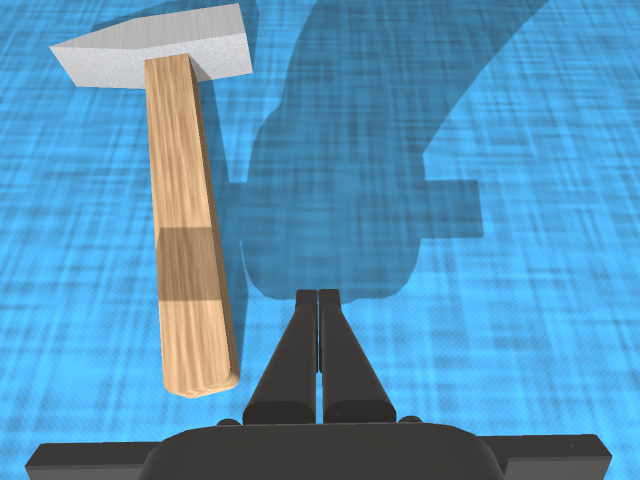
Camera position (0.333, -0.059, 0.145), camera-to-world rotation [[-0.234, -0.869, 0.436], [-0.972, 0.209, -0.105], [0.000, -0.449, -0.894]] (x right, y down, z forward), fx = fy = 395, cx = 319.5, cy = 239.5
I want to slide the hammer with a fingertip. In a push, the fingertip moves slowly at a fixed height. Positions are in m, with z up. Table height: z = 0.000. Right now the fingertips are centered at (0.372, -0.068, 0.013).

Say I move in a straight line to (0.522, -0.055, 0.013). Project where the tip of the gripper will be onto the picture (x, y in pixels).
(225, 36)

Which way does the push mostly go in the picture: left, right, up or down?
up

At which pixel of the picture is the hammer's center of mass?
(175, 62)

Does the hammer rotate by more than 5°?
Yes.
